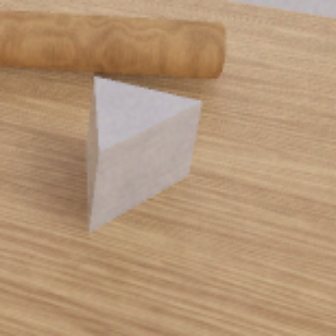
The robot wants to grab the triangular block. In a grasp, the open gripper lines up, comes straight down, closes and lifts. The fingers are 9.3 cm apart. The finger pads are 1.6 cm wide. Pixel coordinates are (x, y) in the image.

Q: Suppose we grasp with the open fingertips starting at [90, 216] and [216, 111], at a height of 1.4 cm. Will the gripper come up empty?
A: No.
